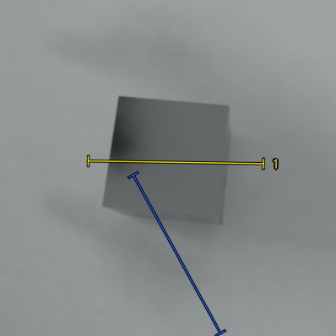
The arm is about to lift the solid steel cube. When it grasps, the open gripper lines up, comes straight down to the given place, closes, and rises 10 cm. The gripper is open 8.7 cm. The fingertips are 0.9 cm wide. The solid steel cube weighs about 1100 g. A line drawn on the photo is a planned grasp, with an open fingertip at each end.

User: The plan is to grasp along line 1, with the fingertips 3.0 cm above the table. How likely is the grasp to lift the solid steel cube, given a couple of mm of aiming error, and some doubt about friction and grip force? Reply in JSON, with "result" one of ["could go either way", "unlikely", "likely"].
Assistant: {"result": "likely"}
